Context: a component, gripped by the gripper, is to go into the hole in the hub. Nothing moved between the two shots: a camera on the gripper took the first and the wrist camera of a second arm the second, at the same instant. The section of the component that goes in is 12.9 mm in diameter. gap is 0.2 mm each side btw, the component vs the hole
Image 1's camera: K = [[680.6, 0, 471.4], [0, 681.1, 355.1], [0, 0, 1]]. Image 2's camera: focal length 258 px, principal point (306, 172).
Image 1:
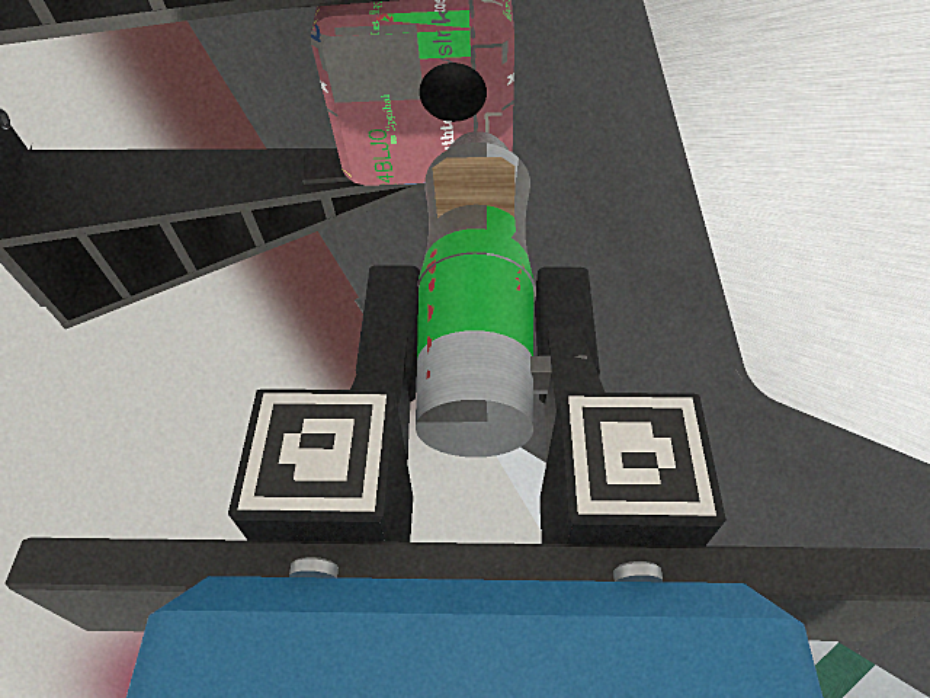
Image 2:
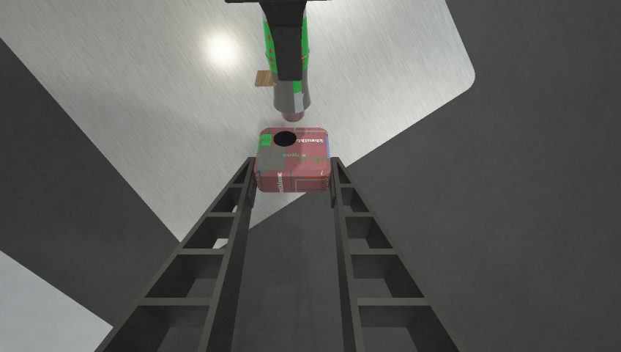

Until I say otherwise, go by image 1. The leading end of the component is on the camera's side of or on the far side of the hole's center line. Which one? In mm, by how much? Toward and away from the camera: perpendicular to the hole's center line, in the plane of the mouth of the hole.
Far side, 4.8 mm

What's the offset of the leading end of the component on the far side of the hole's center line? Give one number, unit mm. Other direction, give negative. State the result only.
4.8

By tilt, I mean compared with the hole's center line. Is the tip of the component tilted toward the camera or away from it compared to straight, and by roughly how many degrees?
Away from the camera, 1.9°
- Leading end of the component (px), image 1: (477, 155)
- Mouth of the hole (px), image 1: (453, 93)
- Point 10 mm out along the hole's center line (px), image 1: (453, 126)
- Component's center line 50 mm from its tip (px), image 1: (475, 372)
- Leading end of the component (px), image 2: (293, 115)
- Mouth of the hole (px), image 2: (285, 138)
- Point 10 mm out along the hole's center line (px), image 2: (283, 124)
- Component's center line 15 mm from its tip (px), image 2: (291, 91)
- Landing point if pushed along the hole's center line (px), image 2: (294, 133)
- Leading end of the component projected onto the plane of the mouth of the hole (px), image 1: (476, 114)

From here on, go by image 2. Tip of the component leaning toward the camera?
No

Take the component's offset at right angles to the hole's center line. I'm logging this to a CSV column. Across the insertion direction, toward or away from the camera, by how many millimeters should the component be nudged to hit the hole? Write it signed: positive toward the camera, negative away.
4.0

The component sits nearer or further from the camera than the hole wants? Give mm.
Further, 4.0 mm.
